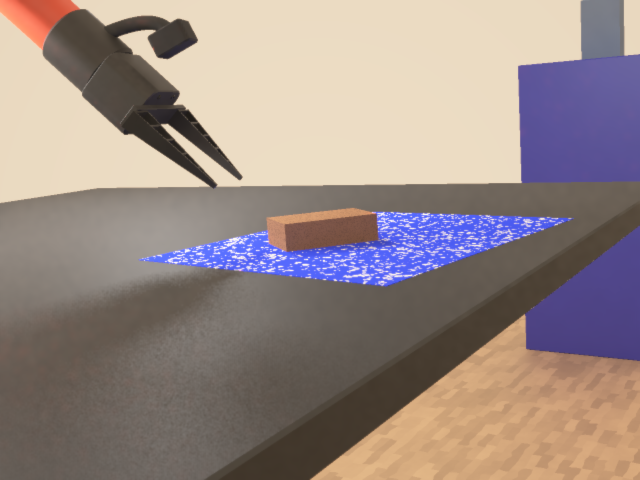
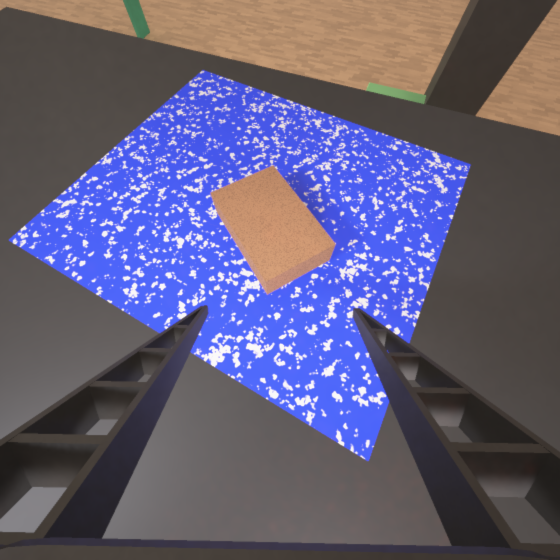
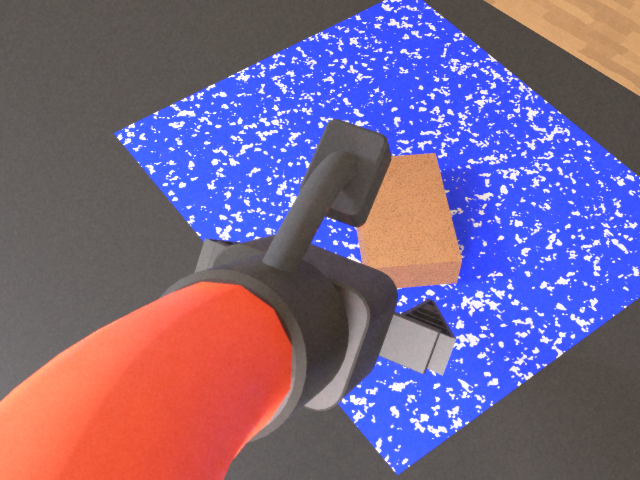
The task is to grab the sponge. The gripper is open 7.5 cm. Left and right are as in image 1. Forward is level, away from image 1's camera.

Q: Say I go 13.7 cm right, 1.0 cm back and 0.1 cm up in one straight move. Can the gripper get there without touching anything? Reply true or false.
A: true
